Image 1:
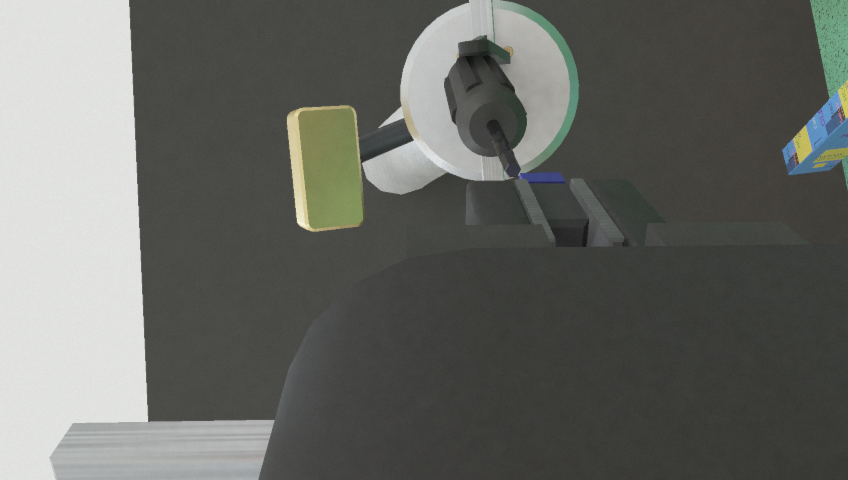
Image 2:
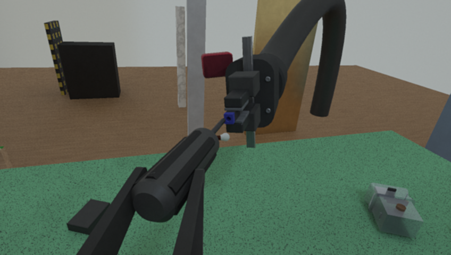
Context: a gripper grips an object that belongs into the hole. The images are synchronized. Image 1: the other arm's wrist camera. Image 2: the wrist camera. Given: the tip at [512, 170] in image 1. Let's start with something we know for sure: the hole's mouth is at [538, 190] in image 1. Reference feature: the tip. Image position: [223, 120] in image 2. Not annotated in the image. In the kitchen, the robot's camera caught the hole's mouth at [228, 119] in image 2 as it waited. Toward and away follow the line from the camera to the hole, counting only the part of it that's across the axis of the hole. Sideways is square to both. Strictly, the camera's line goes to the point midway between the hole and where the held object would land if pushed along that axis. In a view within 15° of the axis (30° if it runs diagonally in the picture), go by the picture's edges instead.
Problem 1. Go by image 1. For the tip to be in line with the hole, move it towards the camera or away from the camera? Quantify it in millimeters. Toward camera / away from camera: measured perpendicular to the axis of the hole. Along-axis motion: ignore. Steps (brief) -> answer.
Image 1: tip at [512, 170], hole at [538, 190]
Image 2: tip at [223, 120], hole at [228, 119]
Let g be the gap along the axis, d the offset away from image 1's camera, and s the offset to the right in image 1
s ≈ -3.1 mm
In image 1 it looks 6.4 mm out along the axis: 0.38 g - 0.92 d - 0.03 s = 6.4
In image 2 it looks -2.4 mm across the axis (right is positive): 0.97 d + 0.23 s = -2.4
Solving: g = 12.4 mm, d = -1.7 mm
So: 1.7 mm away
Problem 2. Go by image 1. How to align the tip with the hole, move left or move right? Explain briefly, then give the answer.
Tip at [512, 170], hole at [538, 190]
Gap along the axis ≈ 12.3 mm
Pushed straight in, it lands at [521, 189]
Its miss has a component of 15.4 px left
Scale that way ≈ 5.0 px/mm
Offset = 15.4 / 5.0 = 3.1 mm
So: Right
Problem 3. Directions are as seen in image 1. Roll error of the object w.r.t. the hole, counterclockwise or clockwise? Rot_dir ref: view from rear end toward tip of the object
Clockwise
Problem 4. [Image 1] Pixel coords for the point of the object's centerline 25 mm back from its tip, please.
[499, 139]
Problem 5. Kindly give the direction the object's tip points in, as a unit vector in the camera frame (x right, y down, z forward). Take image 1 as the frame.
[0.02, 0.41, -0.91]
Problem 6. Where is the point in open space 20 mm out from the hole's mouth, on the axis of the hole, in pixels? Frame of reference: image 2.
[221, 128]
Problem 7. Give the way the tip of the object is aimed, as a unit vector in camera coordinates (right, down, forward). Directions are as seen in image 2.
[0.27, -0.34, 0.90]
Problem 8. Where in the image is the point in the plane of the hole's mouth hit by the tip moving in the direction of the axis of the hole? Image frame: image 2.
[227, 114]
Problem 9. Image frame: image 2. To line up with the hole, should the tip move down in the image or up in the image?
Down
